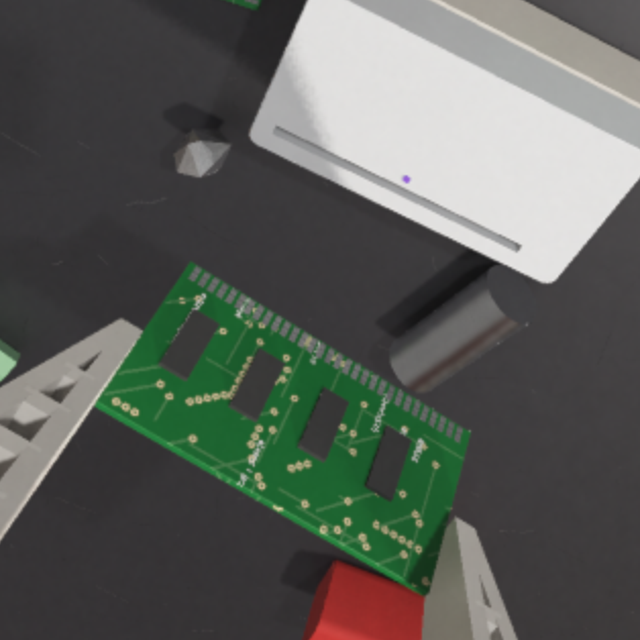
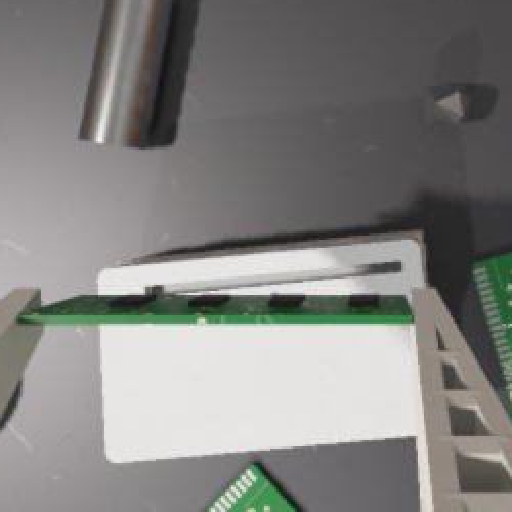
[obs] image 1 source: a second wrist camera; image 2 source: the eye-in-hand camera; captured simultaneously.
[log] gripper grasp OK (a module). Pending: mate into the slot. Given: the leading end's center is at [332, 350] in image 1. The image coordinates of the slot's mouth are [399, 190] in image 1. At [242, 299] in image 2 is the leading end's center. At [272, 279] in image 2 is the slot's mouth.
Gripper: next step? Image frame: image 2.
Tilt the module's rear end 4° to the left, pivoting on its leading end. Roll it 6° anticlockwise, as seen from its rear end. Shift the module 2.7 mm to the left. Then guide it straight in.
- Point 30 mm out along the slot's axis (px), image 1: [371, 276]
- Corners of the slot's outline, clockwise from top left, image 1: [276, 125], [522, 245], [517, 252], [272, 133]
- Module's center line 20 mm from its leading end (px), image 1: [296, 430]
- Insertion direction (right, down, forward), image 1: [0.17, -0.58, 0.79]
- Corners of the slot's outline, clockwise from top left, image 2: [144, 286], [401, 260], [402, 272], [145, 297]
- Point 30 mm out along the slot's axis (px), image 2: [250, 290]
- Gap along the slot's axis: 52.6 mm
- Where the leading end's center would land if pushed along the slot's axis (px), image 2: [283, 277]
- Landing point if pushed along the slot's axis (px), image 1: [389, 186]
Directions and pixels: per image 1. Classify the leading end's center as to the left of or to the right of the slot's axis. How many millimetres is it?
2.7 mm left
